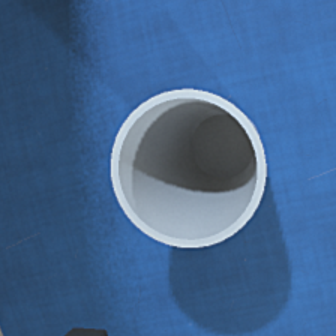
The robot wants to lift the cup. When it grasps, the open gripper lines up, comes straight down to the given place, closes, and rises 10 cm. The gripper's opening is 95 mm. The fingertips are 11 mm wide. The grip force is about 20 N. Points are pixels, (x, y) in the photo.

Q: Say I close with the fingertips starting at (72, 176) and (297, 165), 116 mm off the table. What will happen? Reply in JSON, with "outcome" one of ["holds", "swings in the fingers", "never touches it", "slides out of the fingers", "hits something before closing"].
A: {"outcome": "never touches it"}
